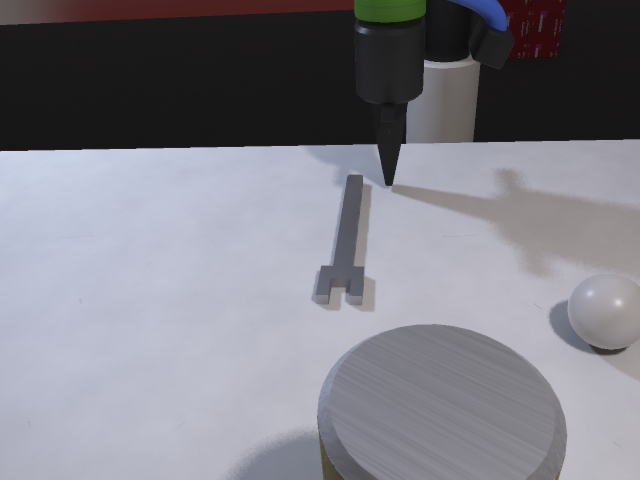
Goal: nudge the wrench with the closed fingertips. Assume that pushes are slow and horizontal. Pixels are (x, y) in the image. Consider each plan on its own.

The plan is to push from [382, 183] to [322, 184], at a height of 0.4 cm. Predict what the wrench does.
It slides, and turns counterclockwise by about 20° (seen from above).

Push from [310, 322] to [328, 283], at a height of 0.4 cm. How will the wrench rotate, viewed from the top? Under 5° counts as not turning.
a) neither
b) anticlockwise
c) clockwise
a

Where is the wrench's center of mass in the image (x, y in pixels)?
[347, 235]

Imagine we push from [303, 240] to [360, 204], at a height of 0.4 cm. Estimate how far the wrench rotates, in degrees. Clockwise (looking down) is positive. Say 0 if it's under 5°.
11

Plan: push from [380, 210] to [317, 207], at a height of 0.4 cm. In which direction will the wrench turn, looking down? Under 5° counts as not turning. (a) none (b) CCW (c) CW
b

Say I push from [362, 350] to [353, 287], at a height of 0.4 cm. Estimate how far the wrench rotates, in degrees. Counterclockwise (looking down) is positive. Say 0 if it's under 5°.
0

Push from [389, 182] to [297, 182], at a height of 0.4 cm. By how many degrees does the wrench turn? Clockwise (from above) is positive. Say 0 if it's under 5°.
-29

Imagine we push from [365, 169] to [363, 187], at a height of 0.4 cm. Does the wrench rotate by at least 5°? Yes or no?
No

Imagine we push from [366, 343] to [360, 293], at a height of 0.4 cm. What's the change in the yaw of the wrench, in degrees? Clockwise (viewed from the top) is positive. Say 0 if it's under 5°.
0
